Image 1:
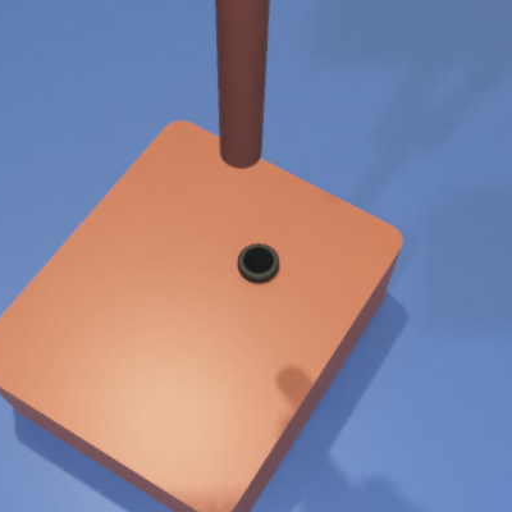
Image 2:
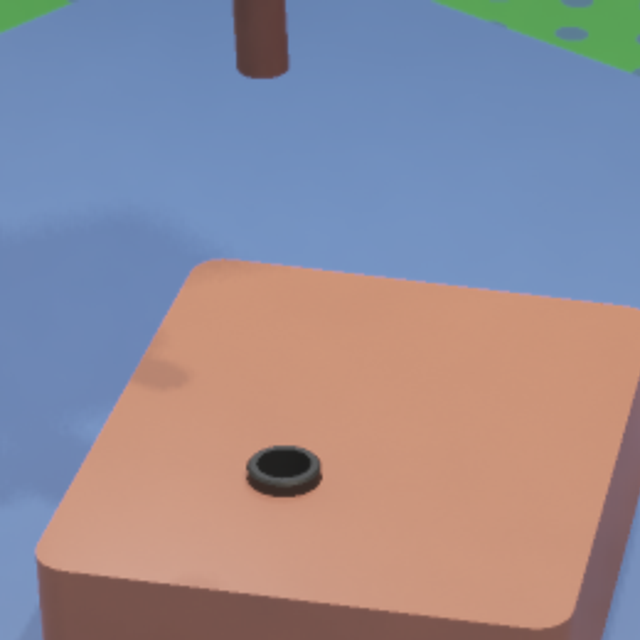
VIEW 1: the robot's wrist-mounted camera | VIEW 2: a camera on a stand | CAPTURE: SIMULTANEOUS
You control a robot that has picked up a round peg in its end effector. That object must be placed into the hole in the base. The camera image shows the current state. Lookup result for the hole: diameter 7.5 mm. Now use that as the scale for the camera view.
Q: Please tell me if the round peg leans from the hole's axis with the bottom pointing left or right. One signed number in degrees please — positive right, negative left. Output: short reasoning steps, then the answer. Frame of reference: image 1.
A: Bottom at x=240, y=151
20 mm back along its center line: x=241, y=48
If it were straight, that would be at x=236, y=47
The difference has a component of 5.4 px right
At about 7.43 px/mm, that's 5.4 / 7.43 = 0.7 mm
Its tail end leans asin(0.7 / 20) = 2° that way, so its bottom points left
Answer: -2

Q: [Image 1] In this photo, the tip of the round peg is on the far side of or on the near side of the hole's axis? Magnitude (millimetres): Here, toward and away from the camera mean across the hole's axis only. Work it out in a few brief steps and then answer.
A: Image 1: bottom at x=240, y=151, hole at x=258, y=260
Image 2: bottom at x=263, y=67, hole at x=284, y=463
Let g be the gap along the axis, d the offset away from image 1's camera, and s the offset to the right in image 1
s ≈ -3.0 mm
In image 1 it looks 17.3 mm out along the axis: 0.54 g + 0.84 d + 0.01 s = 17.3
In image 2 it looks 52.0 mm out along the axis: 0.84 g - 0.51 d - 0.18 s = 52.0
Solving: g = 53.1 mm, d = -13.5 mm
Answer: Near side, 13.5 mm

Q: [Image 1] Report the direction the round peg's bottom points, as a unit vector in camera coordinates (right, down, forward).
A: [-0.06, 0.36, 0.93]

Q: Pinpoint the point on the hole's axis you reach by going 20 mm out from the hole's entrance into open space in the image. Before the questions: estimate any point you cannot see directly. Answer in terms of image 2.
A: x=281, y=338

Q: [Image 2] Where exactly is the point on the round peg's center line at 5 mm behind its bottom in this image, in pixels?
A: x=260, y=32

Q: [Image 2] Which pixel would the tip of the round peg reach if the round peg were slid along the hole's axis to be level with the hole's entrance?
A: x=272, y=412

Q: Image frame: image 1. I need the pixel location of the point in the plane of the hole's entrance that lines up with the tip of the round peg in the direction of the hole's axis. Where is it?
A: x=247, y=308
